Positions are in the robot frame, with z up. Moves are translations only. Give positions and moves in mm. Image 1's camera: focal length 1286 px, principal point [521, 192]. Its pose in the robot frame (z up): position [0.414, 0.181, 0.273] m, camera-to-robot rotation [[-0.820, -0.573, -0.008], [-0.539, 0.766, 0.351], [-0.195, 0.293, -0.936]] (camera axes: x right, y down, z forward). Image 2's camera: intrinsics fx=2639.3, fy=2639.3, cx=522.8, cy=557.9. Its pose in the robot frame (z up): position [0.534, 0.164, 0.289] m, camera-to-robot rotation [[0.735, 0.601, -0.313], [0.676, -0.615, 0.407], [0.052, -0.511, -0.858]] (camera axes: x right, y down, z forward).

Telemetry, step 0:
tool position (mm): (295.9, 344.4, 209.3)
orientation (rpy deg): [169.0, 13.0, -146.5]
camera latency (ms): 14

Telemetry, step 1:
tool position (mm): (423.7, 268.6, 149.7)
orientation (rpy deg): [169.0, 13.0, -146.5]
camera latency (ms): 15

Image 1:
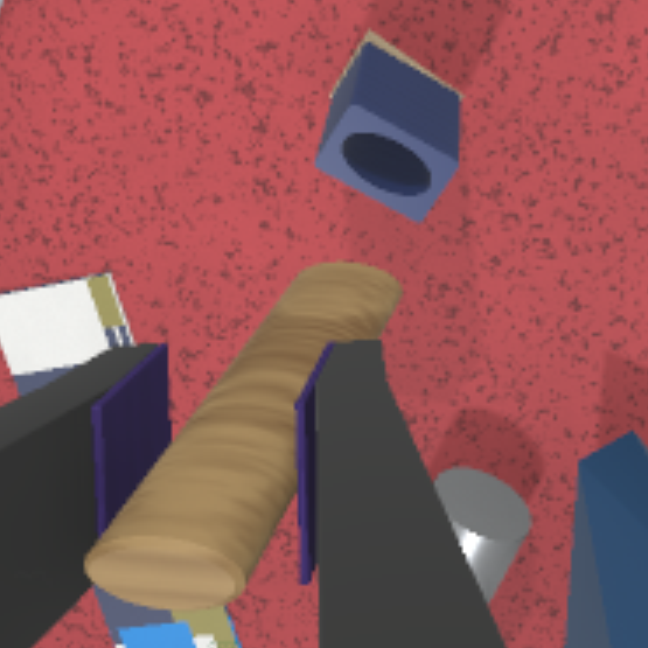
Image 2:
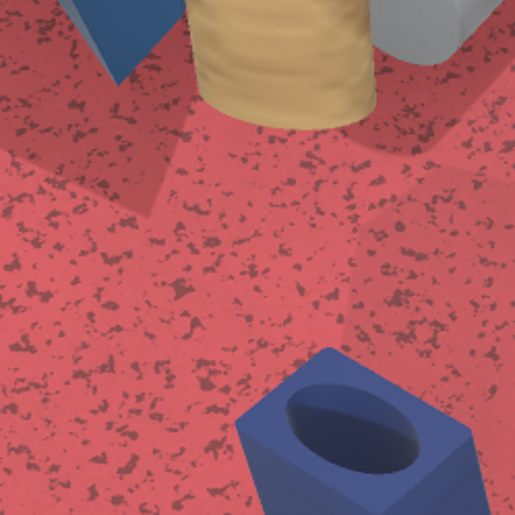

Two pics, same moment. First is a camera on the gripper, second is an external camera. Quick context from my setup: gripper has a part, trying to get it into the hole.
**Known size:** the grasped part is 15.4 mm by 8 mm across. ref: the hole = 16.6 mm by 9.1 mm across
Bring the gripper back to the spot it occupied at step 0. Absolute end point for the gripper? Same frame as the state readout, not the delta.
(295.9, 344.4, 209.3)

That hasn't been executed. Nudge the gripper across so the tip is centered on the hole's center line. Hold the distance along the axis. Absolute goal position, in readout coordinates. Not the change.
(421.5, 267.3, 149.1)

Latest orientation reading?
[169.0, 13.0, -146.5]
